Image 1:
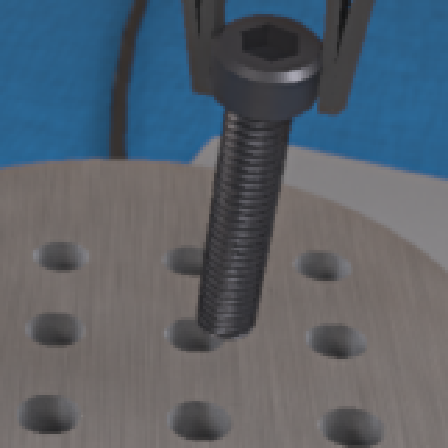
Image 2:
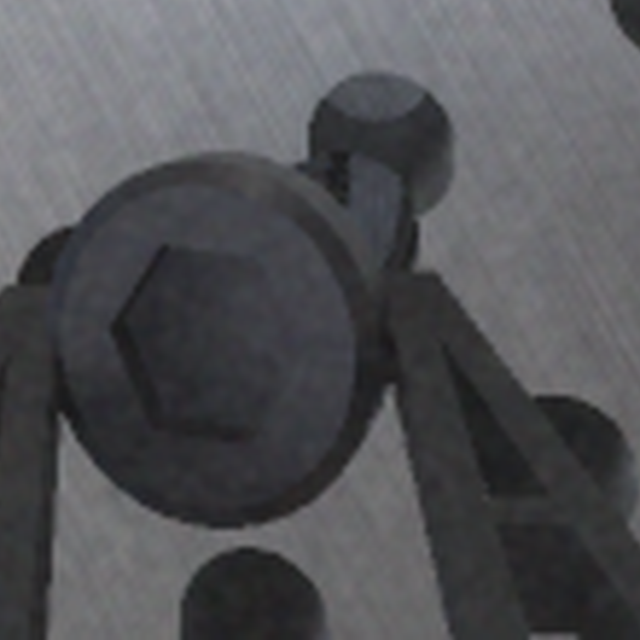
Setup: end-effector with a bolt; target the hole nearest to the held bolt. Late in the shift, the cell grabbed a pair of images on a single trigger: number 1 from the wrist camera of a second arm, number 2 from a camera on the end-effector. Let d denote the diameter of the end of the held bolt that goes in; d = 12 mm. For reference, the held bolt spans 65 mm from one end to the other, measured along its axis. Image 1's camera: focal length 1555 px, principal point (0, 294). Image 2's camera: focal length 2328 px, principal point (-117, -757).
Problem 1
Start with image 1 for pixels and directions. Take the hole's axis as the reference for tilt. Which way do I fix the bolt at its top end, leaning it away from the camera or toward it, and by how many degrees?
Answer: Away from the camera, 11.6°
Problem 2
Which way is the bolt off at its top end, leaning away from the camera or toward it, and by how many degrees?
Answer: Toward the camera, 11.6°
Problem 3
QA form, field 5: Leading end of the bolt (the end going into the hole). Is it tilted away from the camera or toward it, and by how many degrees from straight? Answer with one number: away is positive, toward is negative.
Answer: 11.6°
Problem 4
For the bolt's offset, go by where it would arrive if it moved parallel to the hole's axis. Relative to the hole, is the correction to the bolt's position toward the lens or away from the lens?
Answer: Away from the lens
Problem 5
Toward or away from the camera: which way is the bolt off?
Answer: Toward the camera
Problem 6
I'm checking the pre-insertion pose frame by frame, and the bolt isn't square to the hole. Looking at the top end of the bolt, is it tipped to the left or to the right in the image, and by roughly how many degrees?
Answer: To the right, about 2.6°
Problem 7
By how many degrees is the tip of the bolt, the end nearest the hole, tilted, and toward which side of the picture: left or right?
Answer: 2.6° to the left
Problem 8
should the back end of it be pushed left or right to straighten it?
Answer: left
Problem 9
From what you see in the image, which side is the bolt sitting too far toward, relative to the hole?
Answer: The right
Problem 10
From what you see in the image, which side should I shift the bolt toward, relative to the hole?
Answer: The left
